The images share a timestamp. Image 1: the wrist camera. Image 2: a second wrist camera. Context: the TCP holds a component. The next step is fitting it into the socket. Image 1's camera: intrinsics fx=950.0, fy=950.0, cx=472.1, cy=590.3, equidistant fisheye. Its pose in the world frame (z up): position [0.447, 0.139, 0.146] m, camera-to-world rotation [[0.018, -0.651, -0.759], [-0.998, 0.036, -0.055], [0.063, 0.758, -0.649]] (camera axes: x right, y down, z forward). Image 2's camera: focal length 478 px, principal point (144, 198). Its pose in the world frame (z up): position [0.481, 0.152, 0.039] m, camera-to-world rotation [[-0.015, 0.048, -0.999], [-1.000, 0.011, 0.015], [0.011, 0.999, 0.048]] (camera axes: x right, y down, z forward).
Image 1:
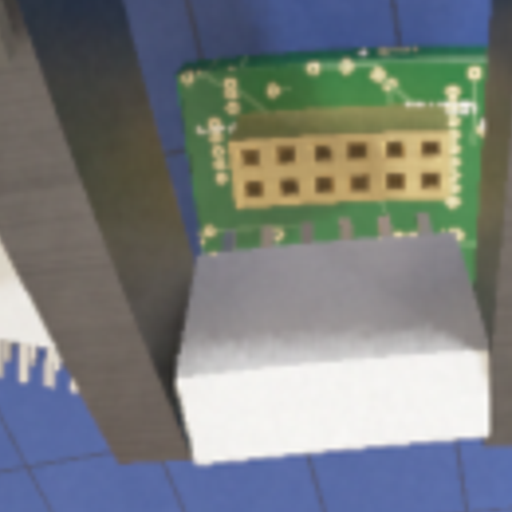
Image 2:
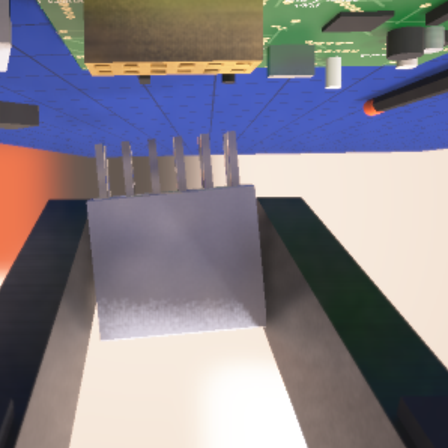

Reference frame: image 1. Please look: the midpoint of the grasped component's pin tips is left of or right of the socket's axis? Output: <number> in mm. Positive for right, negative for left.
-0.5
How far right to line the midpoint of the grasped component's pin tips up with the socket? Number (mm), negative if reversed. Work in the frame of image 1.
0.5
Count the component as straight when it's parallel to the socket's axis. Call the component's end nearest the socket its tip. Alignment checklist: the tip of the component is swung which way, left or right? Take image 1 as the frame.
left
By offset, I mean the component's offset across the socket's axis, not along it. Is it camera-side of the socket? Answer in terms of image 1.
No.
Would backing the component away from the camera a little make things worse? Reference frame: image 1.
Yes
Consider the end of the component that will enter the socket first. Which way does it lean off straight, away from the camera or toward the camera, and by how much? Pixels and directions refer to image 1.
Away from the camera, 2°
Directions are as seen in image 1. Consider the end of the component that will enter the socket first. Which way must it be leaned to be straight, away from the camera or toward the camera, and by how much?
Toward the camera, 2°
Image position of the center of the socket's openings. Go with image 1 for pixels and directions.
(340, 168)
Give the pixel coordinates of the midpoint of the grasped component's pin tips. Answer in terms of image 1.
(327, 242)
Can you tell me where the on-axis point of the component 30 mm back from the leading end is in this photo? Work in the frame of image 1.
(334, 367)
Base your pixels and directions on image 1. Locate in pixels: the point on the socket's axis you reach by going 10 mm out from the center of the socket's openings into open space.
(336, 198)
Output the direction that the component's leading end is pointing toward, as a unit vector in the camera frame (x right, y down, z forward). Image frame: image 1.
[-0.15, -0.74, 0.65]
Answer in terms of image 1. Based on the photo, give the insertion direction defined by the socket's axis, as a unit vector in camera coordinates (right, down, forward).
[-0.06, -0.76, 0.65]
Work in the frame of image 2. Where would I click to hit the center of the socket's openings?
(172, 68)
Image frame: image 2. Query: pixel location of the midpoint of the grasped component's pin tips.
(164, 139)
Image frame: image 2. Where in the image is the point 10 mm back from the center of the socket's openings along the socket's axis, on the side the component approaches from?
(172, 123)
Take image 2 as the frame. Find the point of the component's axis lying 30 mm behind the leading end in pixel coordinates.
(178, 289)
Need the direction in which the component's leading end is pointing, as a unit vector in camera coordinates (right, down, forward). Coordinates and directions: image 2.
[-0.09, -1.00, -0.03]
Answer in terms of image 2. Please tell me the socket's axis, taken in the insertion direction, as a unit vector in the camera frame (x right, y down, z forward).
[-0.01, -1.00, -0.05]
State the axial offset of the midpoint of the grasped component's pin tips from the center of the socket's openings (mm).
12.6 mm
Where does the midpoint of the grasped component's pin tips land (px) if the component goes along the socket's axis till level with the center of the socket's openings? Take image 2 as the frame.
(163, 74)
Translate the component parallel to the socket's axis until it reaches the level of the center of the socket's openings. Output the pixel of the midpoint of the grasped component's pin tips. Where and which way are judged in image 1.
(332, 201)
